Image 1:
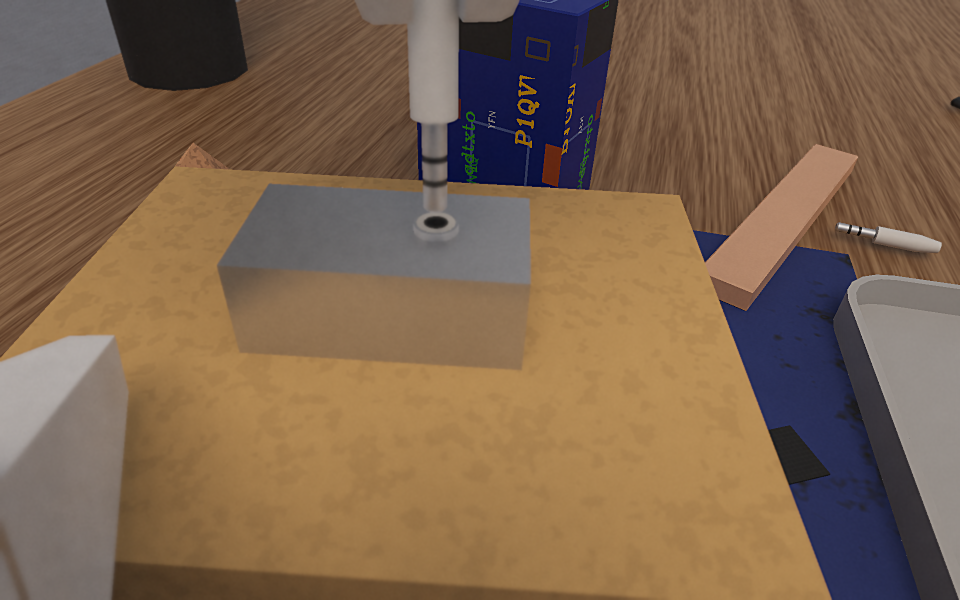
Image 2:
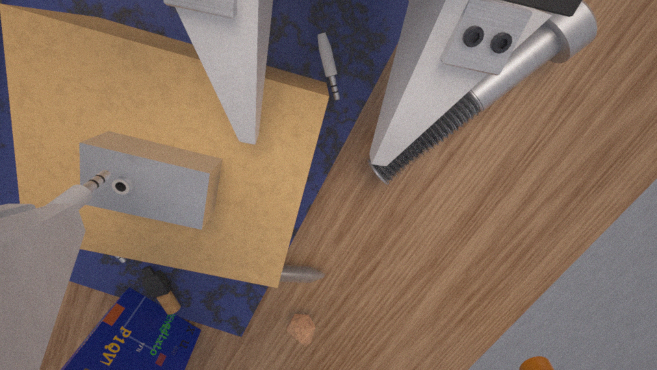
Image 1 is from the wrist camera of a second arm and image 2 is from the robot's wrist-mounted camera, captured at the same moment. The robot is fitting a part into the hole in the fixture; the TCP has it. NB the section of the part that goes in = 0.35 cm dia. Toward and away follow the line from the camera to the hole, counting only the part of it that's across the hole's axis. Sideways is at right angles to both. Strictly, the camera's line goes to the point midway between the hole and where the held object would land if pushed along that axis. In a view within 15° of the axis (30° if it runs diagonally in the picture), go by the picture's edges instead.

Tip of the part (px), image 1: (435, 209)
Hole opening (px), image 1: (436, 222)
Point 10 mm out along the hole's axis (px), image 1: (435, 167)
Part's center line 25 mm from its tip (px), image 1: (433, 31)
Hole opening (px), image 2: (120, 186)
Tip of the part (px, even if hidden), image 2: (107, 173)
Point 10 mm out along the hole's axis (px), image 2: (104, 197)
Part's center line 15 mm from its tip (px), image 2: (79, 195)
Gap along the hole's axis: 7.5 mm
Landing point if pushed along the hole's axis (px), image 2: (118, 166)
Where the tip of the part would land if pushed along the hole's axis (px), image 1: (435, 251)
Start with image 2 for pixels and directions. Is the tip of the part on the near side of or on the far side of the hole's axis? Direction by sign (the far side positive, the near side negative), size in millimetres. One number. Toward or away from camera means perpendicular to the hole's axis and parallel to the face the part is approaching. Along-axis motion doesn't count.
-5.5
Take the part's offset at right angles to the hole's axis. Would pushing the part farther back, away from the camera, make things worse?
No
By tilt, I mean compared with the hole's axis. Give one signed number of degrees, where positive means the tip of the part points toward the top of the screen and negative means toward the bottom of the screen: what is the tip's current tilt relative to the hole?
5
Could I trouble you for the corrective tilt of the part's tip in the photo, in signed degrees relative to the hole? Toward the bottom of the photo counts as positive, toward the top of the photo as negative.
+5°
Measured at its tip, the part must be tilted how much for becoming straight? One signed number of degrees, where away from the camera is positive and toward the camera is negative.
+4°
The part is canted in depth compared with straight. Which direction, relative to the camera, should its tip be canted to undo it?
Away from the camera
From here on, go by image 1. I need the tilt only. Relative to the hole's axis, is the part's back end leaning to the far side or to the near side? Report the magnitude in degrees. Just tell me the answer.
Far side, 6 deg
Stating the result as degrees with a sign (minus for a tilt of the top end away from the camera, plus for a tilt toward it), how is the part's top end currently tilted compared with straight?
-6°
